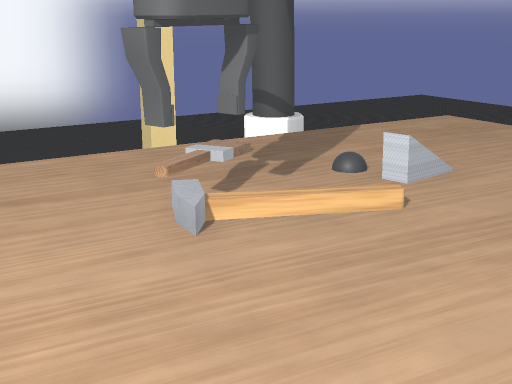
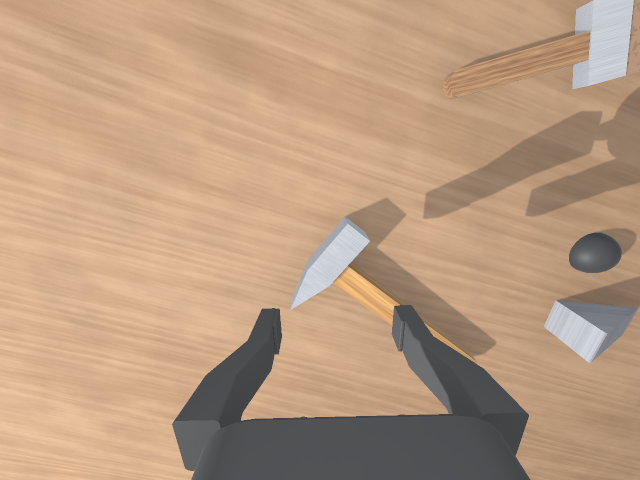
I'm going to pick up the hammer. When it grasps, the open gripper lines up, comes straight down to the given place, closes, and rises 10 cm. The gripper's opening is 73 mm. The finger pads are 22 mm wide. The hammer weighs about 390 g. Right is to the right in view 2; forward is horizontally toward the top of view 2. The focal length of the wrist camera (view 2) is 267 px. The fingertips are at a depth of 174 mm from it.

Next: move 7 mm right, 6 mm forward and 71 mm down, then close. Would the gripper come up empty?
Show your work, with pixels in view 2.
Open fingertips: [298, 266] and [379, 264]
Their height above the table: 15 mm
Way in: clear.
The fingers overlap it by 10 mm from their tips.
Width at the pads: 55 mm
Once gripped, the pads press on it about 30° from head-on.
Weight: about 390 g
Center of mass: [338, 267], 8 mm horizontally from the middle of where it's gripped
The pads can hold that.
Answer: No

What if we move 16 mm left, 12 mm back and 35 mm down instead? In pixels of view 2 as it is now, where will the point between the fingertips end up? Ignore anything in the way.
[313, 306]

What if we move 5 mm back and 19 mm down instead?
[334, 310]

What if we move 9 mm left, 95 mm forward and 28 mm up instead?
[326, 178]

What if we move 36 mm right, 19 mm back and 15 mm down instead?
[384, 330]
